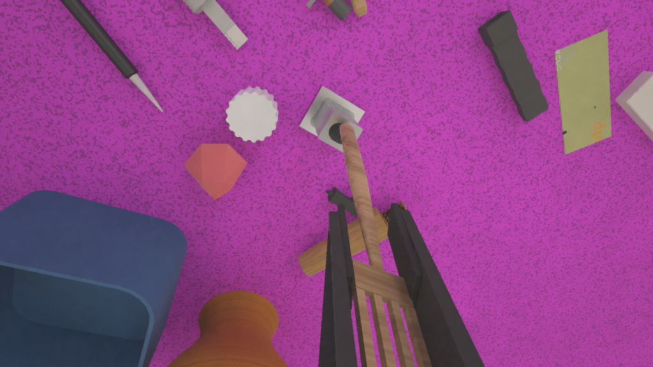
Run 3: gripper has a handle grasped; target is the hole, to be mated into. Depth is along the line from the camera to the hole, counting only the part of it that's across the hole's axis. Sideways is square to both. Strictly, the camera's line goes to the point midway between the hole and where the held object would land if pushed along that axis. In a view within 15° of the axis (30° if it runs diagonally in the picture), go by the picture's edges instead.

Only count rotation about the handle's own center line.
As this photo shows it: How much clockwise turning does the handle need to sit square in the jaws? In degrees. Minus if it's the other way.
-28.2
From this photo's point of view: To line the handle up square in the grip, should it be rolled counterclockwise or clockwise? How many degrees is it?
counterclockwise, 28.2°
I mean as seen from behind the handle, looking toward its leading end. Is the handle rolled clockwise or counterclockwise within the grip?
clockwise
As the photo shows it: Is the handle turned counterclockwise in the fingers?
no
